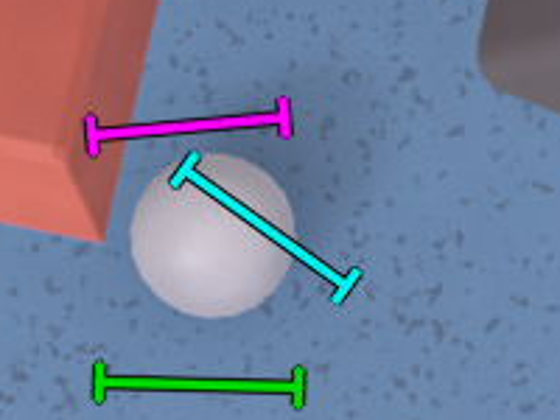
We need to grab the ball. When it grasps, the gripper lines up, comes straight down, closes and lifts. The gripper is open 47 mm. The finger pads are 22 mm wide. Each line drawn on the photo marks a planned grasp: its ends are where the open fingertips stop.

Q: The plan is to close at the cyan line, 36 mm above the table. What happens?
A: It slips out as the fingers close.
